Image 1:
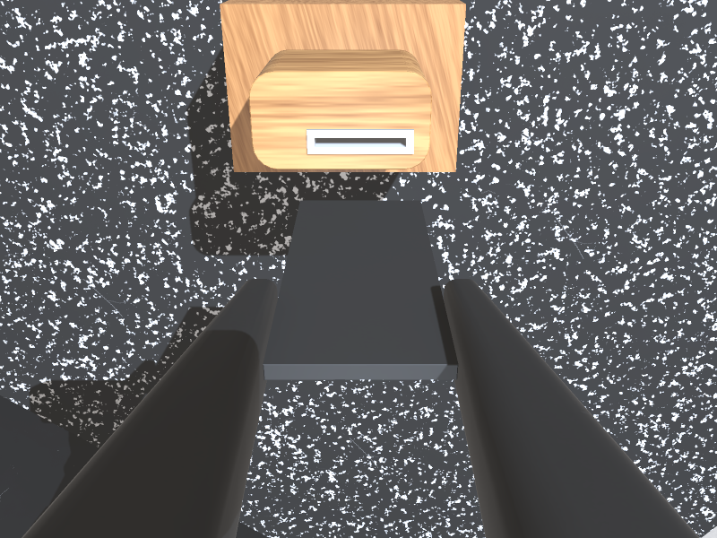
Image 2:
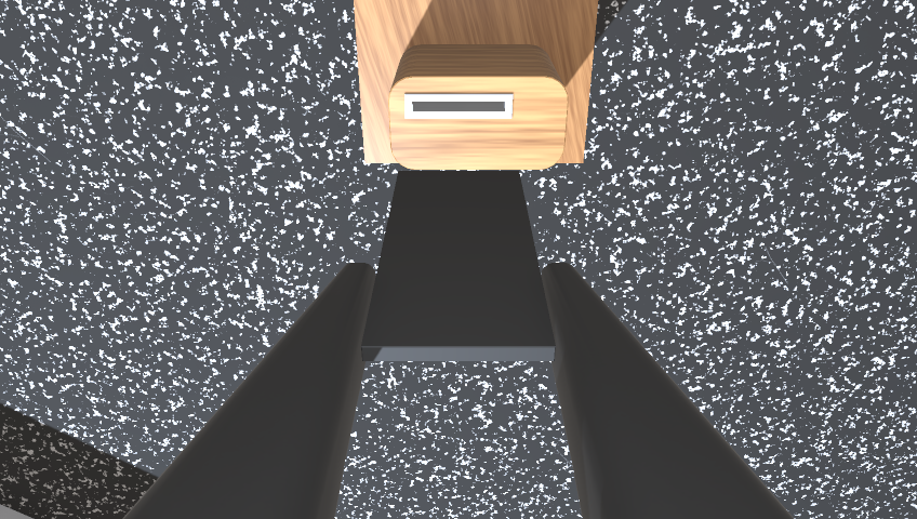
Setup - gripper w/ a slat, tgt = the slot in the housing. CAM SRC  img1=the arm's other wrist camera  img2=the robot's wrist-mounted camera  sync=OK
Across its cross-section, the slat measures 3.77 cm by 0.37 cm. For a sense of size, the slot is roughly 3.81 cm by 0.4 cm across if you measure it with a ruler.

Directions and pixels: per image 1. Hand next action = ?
It's lined up and straight, so slide it straight in.
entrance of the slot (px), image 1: (360, 142)
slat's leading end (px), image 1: (360, 205)
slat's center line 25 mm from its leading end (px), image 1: (360, 236)
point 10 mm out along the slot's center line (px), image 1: (360, 148)
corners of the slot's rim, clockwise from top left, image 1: (314, 137), (406, 137), (406, 147), (314, 147)
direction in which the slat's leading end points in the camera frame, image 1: [0.00, -0.44, 0.90]
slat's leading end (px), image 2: (458, 175)
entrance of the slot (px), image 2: (458, 106)
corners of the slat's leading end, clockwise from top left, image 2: (398, 170), (519, 170), (518, 181), (398, 181)
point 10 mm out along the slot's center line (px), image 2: (458, 113)
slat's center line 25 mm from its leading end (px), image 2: (458, 208)
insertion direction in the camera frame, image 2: [0.00, -0.48, 0.88]
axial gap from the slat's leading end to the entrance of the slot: 76 mm
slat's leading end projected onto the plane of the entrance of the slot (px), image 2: (458, 106)
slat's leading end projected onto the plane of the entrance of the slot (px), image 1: (360, 142)
